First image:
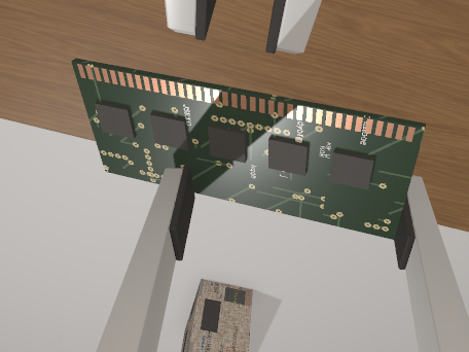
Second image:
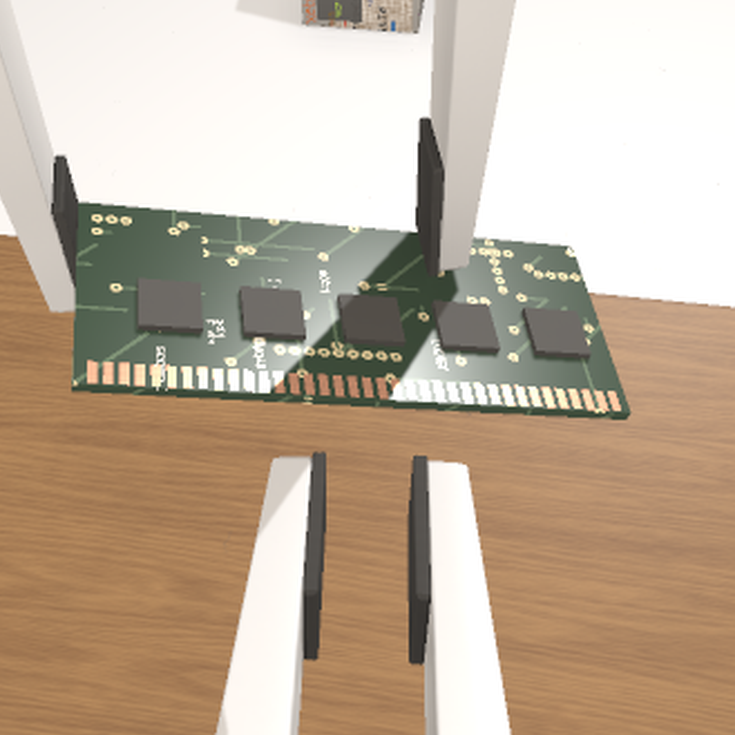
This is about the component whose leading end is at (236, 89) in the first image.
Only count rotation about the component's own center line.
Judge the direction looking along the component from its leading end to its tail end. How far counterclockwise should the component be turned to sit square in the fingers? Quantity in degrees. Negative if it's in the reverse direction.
+14

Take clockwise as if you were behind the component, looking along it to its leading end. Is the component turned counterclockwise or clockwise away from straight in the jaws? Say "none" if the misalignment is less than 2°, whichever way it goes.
counterclockwise
